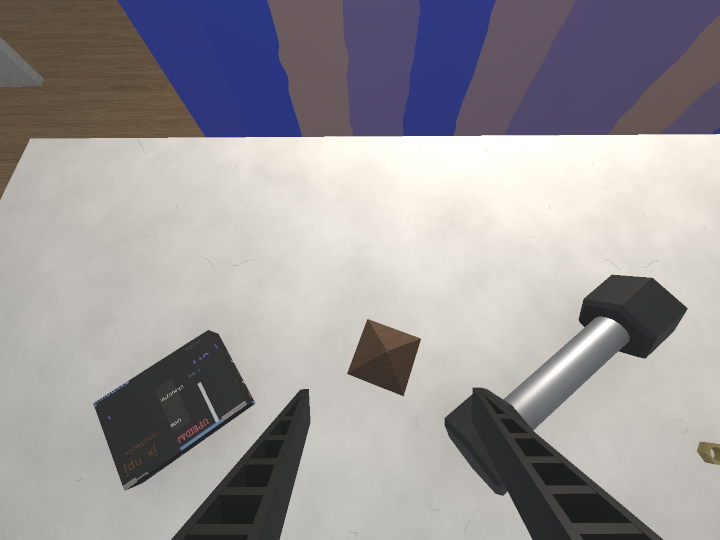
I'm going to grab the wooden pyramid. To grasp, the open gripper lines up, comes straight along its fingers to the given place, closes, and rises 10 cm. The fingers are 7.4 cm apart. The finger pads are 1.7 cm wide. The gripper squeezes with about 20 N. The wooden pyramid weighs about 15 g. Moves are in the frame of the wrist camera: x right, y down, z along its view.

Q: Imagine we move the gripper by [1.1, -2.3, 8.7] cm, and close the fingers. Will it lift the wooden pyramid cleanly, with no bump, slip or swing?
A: No.

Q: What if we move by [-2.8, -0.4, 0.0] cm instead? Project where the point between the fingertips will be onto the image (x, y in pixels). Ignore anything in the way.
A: [329, 396]

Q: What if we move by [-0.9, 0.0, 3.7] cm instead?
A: [369, 377]
